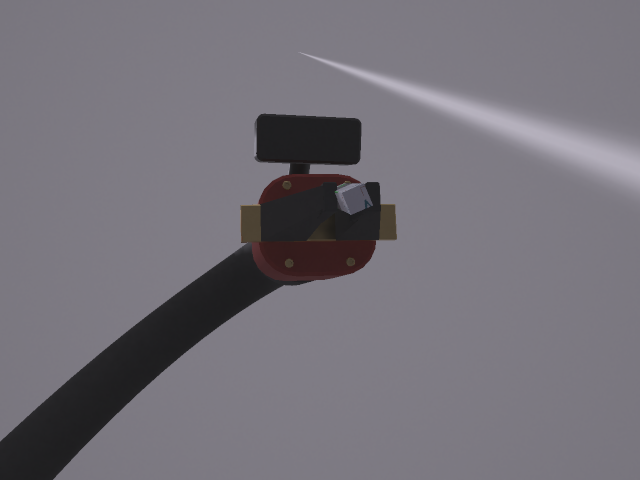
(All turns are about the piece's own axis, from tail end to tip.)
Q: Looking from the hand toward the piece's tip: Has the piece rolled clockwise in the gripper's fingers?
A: yes
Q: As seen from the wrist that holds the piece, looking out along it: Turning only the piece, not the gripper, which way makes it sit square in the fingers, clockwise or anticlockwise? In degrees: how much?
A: anticlockwise, 23.2 degrees
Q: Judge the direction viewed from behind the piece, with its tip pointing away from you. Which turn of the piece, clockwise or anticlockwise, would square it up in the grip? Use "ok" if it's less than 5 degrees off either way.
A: anticlockwise
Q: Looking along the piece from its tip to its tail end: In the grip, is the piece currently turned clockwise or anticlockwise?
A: anticlockwise
